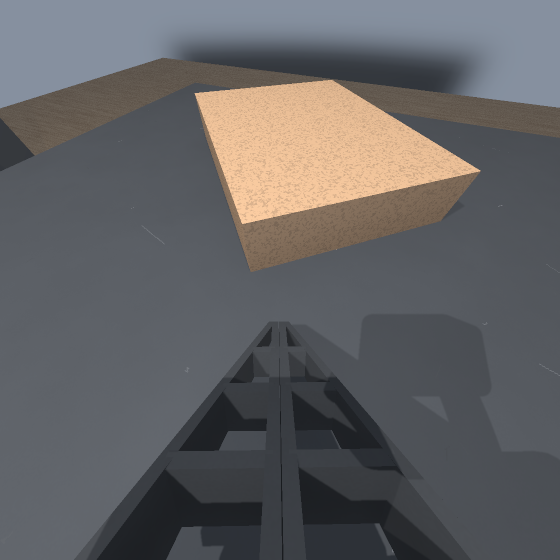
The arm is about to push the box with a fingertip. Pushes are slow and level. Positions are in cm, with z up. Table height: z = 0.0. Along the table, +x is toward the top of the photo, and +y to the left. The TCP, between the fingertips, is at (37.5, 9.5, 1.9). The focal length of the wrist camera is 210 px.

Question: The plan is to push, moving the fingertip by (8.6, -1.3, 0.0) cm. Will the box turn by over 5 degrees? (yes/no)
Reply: no

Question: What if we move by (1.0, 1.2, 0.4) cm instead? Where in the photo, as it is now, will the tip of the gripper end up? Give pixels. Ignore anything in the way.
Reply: (255, 306)

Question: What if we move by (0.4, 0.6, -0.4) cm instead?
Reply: (267, 324)

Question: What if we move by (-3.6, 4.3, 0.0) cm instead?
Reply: (169, 413)

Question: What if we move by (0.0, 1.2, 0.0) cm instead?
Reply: (253, 327)
